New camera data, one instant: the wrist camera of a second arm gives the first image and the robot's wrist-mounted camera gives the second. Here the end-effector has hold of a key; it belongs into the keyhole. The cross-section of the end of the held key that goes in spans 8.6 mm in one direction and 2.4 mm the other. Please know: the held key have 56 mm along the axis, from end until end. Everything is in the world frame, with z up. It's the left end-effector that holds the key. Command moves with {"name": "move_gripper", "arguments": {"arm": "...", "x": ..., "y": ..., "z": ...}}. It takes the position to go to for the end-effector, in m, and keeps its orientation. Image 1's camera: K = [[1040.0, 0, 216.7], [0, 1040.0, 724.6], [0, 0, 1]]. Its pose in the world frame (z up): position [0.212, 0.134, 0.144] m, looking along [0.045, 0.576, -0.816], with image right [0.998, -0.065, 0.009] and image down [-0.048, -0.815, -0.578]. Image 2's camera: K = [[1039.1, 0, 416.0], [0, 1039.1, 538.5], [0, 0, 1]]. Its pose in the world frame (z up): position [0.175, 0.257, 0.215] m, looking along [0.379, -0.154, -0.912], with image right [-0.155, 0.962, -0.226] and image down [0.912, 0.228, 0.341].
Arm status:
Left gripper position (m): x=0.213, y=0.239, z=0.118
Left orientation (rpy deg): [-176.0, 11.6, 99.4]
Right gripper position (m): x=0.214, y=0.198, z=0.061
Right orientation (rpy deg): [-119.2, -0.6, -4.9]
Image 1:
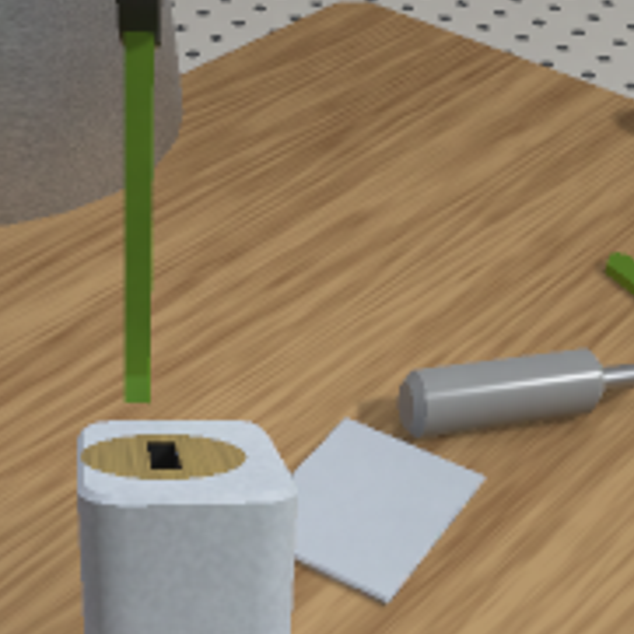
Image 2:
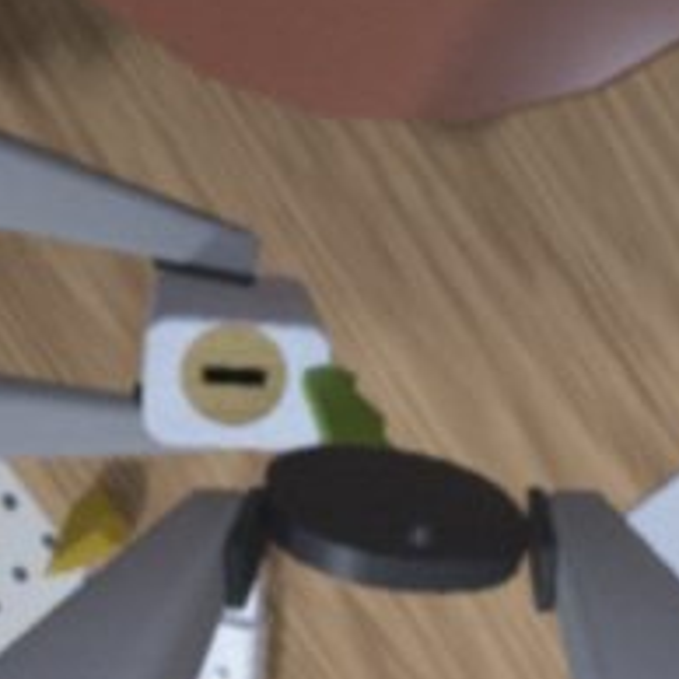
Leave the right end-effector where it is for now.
{"name": "move_gripper", "arguments": {"arm": "right", "x": 0.214, "y": 0.198, "z": 0.061}}
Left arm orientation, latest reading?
[-176.0, 11.6, 99.4]
